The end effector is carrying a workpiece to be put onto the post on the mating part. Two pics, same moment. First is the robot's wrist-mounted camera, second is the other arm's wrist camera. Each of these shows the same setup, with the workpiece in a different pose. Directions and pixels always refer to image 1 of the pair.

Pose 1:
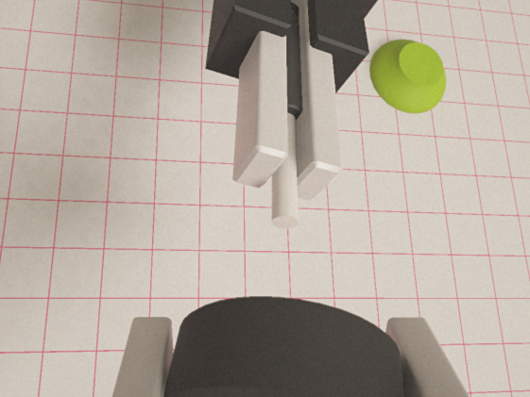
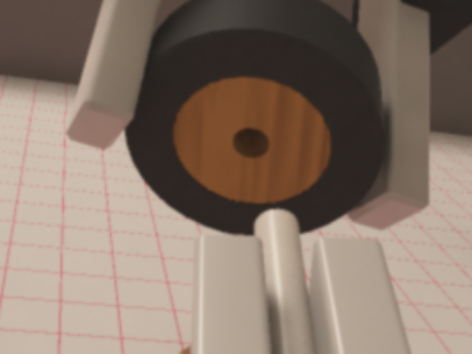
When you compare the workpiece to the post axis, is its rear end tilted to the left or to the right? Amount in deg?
5° left
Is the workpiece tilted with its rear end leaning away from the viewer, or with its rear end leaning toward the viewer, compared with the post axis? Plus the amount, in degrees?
8° toward
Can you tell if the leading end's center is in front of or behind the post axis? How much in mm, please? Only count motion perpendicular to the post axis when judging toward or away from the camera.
5.9 mm behind
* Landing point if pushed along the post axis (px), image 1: (284, 232)

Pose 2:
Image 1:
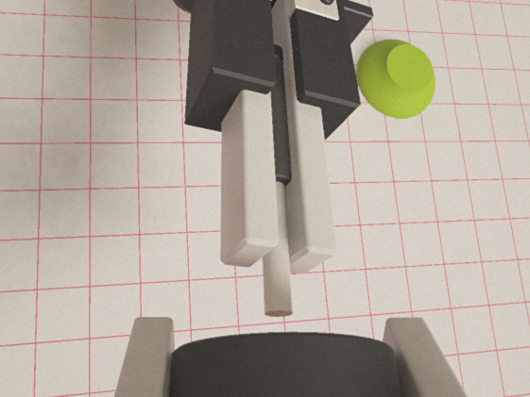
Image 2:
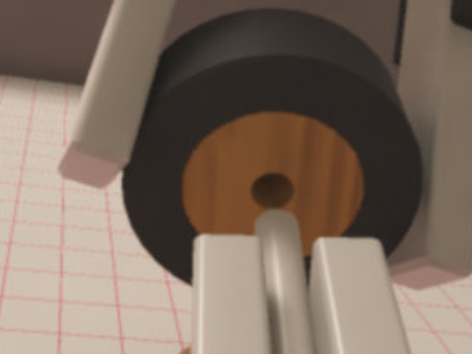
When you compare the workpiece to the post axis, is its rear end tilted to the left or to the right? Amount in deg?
0°
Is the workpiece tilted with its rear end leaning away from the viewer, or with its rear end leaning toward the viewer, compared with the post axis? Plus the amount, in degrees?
0°
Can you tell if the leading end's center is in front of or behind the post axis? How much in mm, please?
0.0 mm
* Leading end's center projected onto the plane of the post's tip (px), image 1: (278, 313)

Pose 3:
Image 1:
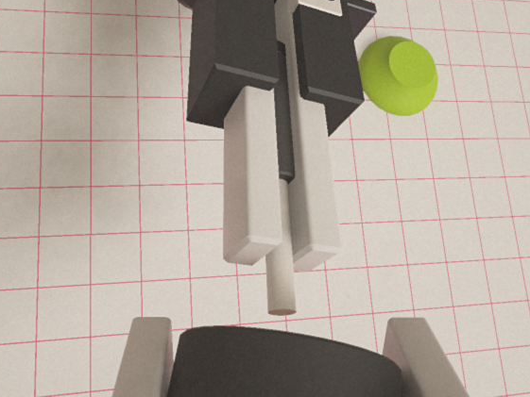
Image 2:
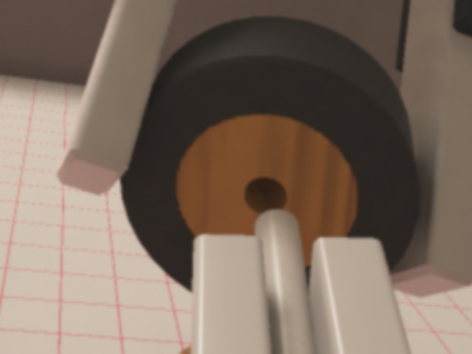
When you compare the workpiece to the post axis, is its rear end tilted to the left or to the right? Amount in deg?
9° left
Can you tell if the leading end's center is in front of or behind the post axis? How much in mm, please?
1.6 mm behind
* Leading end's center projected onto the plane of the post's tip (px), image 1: (284, 313)
